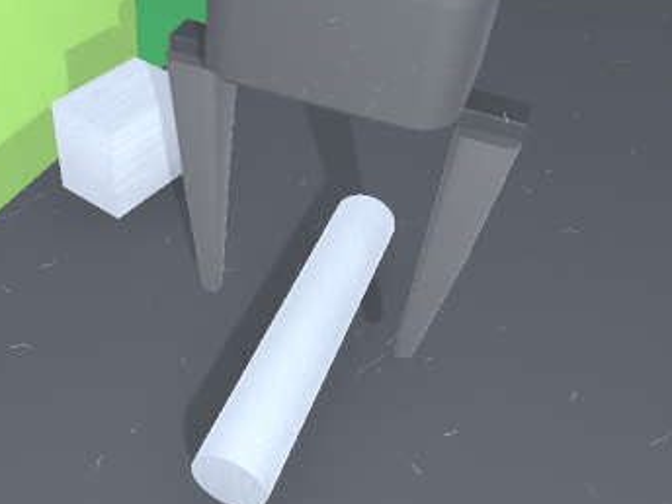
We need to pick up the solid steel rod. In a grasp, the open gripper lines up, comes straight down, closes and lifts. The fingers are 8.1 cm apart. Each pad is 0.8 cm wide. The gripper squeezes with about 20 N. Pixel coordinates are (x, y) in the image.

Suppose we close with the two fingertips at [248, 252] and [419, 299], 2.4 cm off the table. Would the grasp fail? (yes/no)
yes
